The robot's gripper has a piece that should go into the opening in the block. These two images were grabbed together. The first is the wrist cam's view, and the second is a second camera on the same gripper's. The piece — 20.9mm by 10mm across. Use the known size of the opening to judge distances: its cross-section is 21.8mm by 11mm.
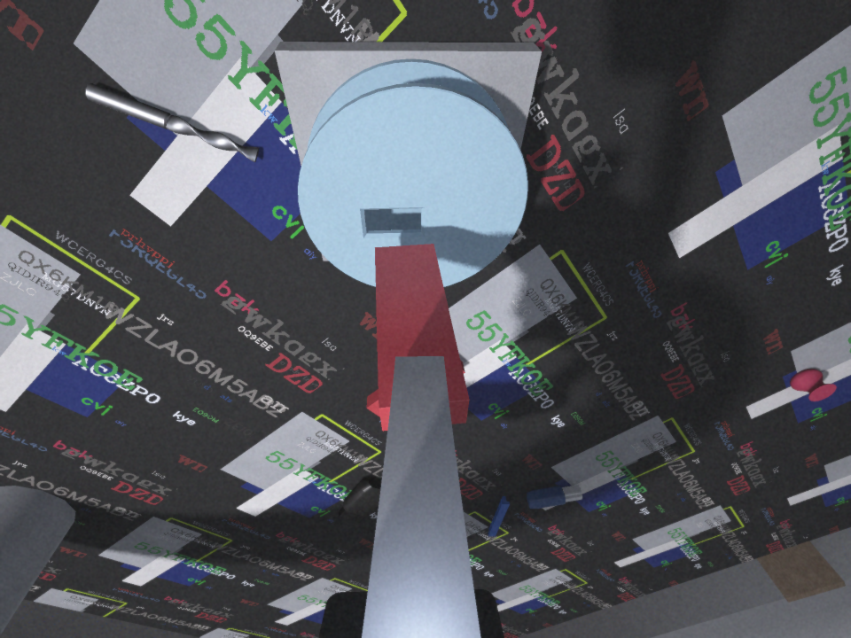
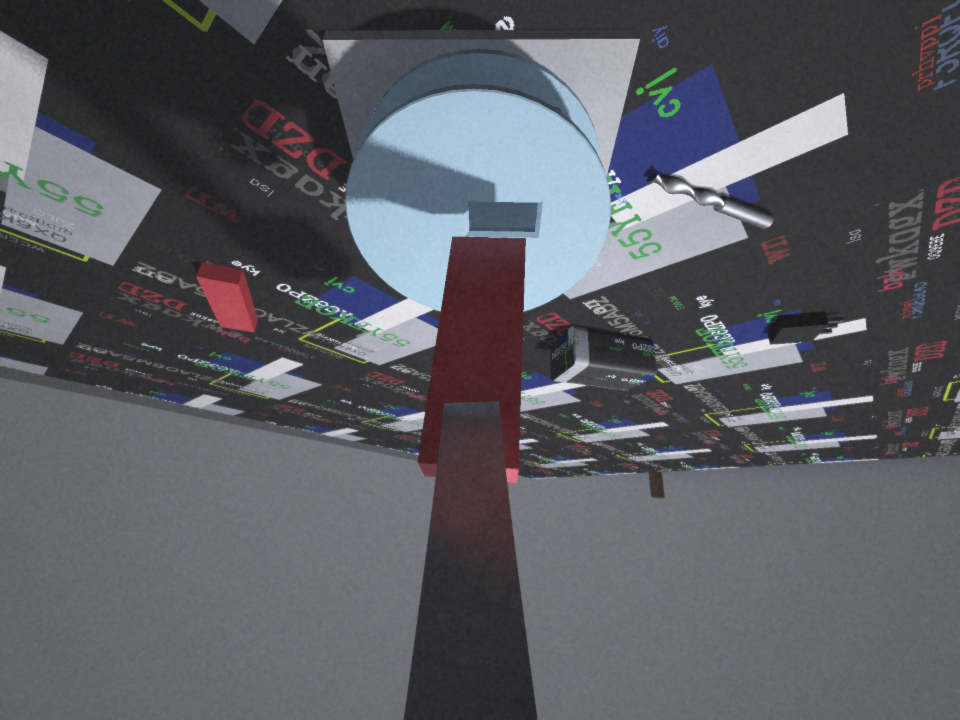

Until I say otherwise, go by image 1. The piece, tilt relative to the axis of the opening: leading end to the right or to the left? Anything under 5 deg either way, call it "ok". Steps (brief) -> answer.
Leading end at (404, 257)
30 mm back along its center line: (411, 313)
If it were straight, that would be at (408, 319)
The difference has a component of 3.4 px to the right
At about 3.25 px/mm, that's 3.4 / 3.25 = 1.0 mm
Its tail end leans asin(1.0 / 30) = 2° that way, so its leading end points to the left
=> ok
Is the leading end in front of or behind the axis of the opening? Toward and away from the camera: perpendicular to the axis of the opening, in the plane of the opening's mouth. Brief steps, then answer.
Image 1: leading end at (404, 257), opening at (393, 223)
Image 2: leading end at (489, 249), opening at (502, 219)
Let g be the gap along the axis, d the offset away from image 1's camera, and s the offset to the right in image 1
s ≈ 3.6 mm
In image 1 it looks 11.9 mm out along the axis: 0.57 g + 0.82 d - 0.02 s = 11.9
In image 2 it looks 8.4 mm out along the axis: 0.58 g - 0.81 d = 8.4
Solving: g = 17.7 mm, d = 2.3 mm
=> behind
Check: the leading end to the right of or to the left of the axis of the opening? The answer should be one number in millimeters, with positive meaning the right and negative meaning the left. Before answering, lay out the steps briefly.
Leading end at (404, 257), opening at (393, 223)
Gap along the axis ≈ 17.6 mm
Pushed straight in, it lands at (403, 228)
Its miss has a component of 9.4 px to the right
Scale that way ≈ 2.57 px/mm
Offset = 9.4 / 2.57 = 3.7 mm
=> 3.7
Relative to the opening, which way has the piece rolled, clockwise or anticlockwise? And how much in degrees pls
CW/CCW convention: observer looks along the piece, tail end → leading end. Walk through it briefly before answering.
Across its leading end, its midline runs from (376, 259) to (433, 255)
Matched to the opening, that would run from (375, 258) to (433, 255)
So it's rolled about 1° anticlockwise
=> anticlockwise, 1 deg
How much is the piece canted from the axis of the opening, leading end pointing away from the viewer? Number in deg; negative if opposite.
5
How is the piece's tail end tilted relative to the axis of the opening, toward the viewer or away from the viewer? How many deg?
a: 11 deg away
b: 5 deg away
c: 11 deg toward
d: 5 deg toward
d
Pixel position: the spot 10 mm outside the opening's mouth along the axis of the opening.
(394, 239)
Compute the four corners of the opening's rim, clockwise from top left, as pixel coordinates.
(363, 211), (421, 210), (421, 234), (366, 235)
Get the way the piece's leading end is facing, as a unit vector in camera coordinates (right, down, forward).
[-0.10, -0.69, 0.72]
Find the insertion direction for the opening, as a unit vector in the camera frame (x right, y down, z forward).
[-0.07, -0.76, 0.65]
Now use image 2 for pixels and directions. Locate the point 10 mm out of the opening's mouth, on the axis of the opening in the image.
(501, 239)
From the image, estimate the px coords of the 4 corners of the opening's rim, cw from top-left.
(467, 204), (538, 205), (534, 234), (468, 233)
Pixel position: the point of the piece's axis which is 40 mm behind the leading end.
(478, 368)
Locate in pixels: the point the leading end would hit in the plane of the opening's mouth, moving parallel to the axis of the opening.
(490, 213)
